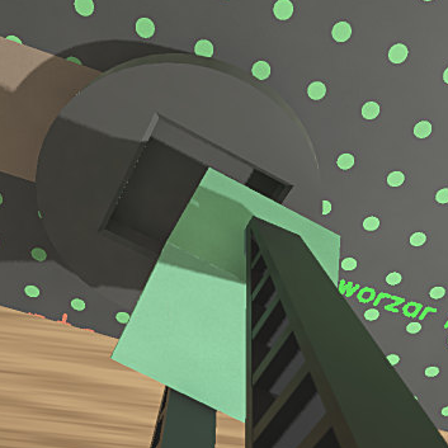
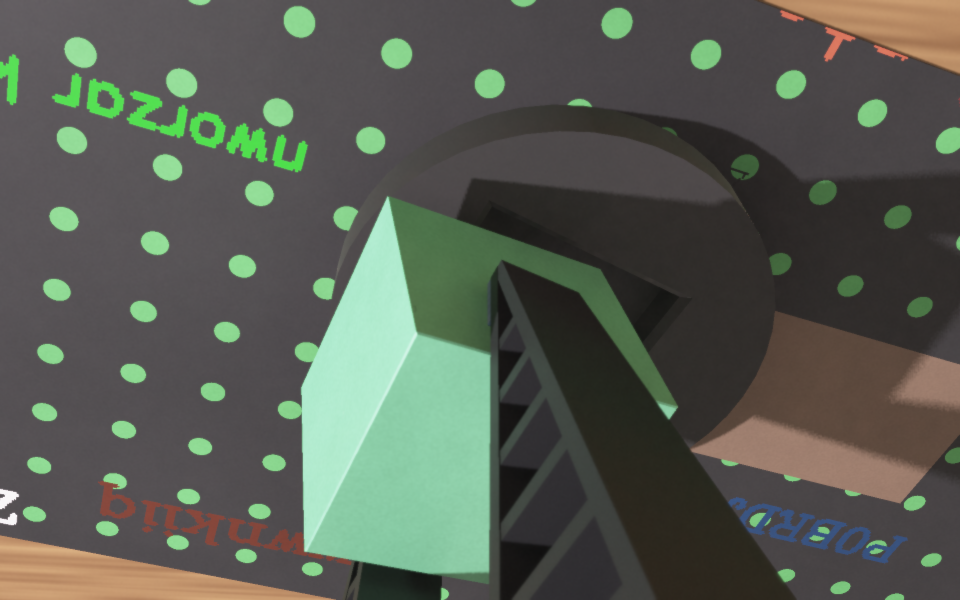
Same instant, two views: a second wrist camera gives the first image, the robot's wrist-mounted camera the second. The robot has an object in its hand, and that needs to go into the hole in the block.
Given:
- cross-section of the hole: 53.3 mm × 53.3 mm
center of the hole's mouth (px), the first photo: (192, 210)
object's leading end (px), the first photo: (243, 254)
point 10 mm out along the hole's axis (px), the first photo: (188, 222)
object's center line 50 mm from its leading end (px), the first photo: (214, 343)
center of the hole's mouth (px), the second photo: (532, 337)
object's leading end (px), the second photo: (449, 327)
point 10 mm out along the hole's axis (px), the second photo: (535, 362)
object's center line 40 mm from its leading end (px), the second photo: (480, 443)
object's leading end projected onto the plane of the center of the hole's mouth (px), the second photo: (449, 298)
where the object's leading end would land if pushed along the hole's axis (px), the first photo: (244, 238)

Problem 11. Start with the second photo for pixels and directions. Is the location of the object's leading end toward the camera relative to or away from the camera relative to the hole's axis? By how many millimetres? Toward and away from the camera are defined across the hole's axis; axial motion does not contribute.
toward, 13.5 mm

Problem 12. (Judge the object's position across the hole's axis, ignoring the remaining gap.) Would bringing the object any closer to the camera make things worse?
Yes

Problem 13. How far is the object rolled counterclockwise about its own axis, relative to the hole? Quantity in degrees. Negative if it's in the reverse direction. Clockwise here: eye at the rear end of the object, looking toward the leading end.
3

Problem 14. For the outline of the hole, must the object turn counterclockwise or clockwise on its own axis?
clockwise
